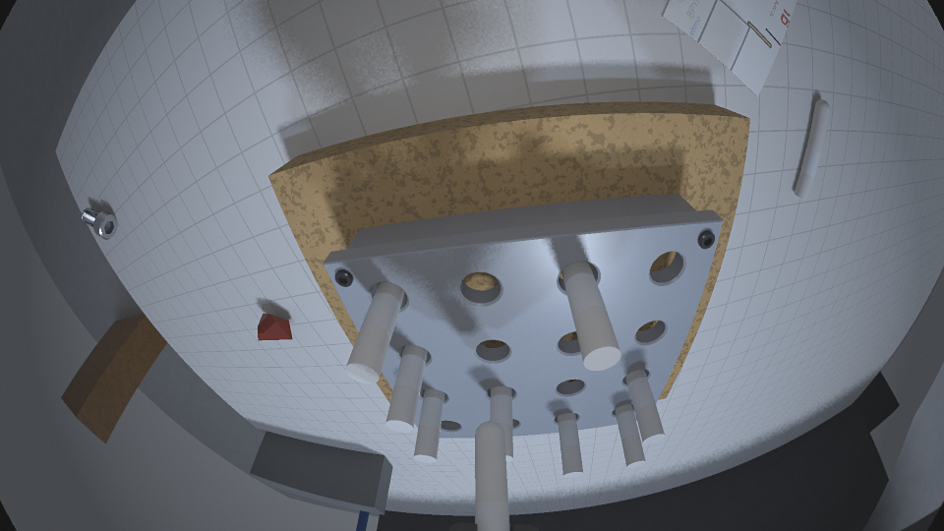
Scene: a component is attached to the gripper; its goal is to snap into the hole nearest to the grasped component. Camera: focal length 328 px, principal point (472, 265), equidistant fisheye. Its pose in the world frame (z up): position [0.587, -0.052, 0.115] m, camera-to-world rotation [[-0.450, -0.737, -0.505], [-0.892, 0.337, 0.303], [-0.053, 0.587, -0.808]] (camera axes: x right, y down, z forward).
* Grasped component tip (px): (489, 422)
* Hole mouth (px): (492, 352)
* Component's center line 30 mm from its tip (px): (492, 521)
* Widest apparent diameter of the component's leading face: 13 px
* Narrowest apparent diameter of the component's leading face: 5 px
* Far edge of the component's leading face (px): (489, 425)
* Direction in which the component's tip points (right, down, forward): [0.00, -0.60, 0.80]
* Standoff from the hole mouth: 25.0 mm
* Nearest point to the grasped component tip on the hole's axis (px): (491, 418)
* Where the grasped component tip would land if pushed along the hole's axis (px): (490, 357)
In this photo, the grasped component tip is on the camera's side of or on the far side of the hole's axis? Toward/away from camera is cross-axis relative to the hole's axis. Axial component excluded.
Far side
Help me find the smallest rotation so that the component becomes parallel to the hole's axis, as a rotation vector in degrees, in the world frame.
[-2, 2, 0]
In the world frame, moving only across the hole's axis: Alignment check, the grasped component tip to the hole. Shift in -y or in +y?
-y
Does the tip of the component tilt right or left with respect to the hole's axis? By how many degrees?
Left, 3°
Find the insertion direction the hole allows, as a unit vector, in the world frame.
[0.00, 0.00, -1.00]
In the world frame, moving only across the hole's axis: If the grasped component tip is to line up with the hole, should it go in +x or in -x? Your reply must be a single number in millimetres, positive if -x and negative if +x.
-2.5
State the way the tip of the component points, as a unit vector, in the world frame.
[0.04, 0.04, -1.00]
